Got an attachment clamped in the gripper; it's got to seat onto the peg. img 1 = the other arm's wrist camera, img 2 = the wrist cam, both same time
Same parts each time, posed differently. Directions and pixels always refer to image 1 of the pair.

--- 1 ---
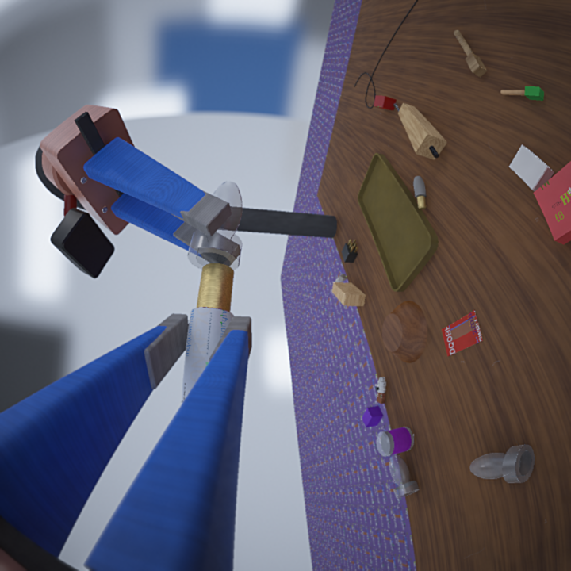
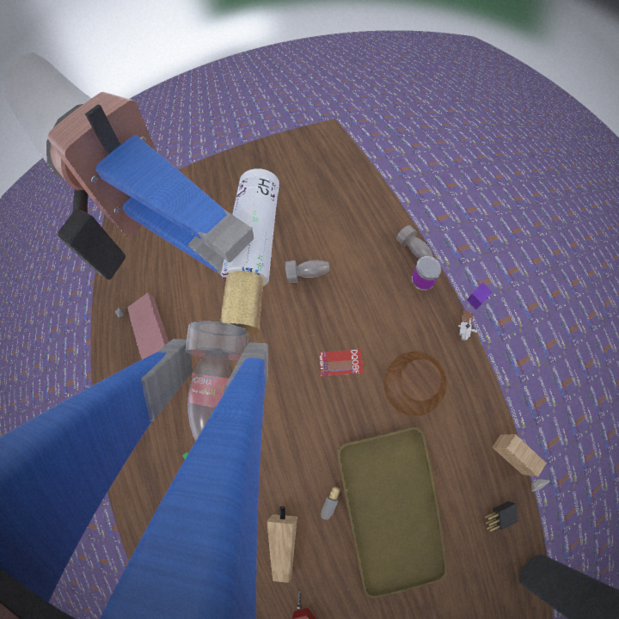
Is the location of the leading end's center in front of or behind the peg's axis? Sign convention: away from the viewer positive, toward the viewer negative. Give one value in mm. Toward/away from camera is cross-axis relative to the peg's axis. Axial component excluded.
-8.8

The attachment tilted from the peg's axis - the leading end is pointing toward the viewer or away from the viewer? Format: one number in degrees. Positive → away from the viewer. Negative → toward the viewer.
1

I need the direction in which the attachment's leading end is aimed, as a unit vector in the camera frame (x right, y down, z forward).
[-0.05, 0.91, -0.40]

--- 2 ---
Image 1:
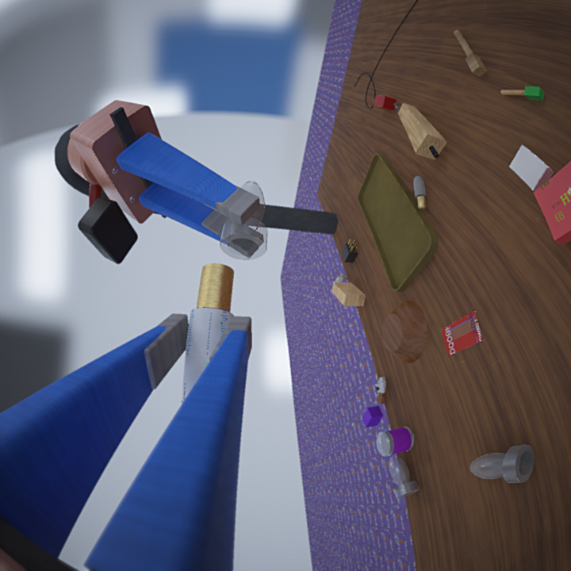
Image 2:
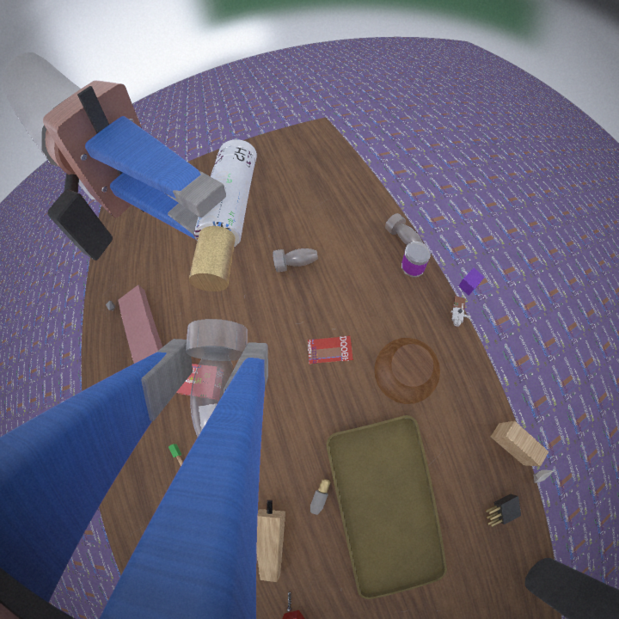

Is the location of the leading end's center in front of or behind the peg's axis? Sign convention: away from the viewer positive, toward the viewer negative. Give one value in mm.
0.8

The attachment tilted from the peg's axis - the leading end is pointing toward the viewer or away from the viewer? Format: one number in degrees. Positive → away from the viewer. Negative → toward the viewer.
-3

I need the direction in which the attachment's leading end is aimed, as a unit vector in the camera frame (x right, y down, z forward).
[-0.01, 0.89, -0.46]

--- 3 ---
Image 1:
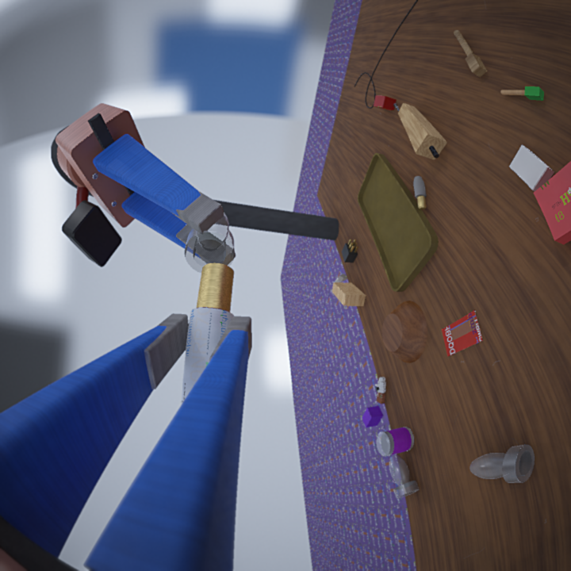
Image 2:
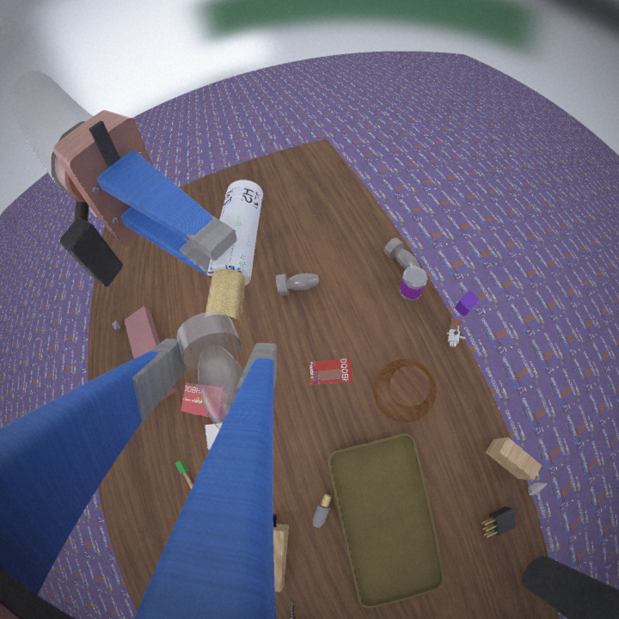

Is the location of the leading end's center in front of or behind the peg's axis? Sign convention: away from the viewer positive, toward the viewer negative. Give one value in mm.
-5.0

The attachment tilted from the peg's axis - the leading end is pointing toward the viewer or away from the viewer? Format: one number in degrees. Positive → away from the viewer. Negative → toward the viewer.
-29

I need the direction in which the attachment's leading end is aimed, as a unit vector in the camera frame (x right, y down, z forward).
[0.18, 0.62, -0.77]
